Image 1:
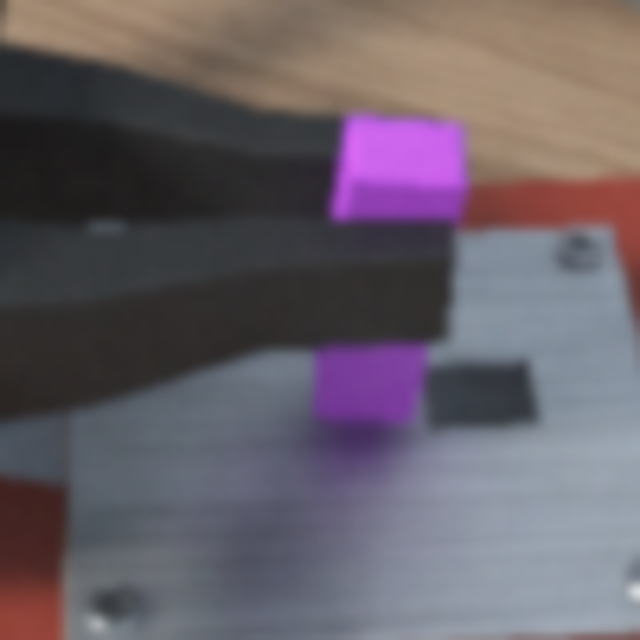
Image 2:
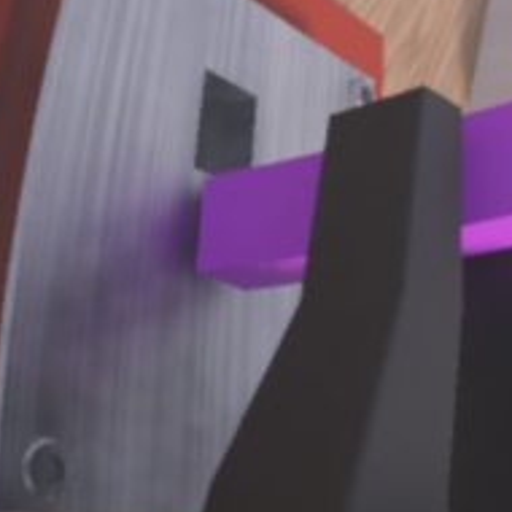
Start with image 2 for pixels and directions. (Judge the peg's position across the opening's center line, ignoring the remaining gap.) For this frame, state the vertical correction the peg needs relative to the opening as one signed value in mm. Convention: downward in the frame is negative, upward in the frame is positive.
+13.0 mm
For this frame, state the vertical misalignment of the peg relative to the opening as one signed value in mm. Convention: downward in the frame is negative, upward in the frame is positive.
-13.0 mm
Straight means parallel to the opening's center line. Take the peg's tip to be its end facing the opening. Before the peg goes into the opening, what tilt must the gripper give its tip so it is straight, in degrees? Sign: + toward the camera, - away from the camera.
-5°
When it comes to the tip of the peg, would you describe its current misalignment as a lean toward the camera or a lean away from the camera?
Toward
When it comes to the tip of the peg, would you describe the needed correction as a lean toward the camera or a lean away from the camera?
Away
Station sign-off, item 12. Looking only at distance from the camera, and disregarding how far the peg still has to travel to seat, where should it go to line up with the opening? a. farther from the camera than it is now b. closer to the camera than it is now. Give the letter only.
a
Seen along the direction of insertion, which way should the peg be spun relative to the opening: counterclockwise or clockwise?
It should be spun counterclockwise.
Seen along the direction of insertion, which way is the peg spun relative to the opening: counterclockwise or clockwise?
It's spun clockwise.
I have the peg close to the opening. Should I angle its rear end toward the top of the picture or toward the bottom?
Bottom
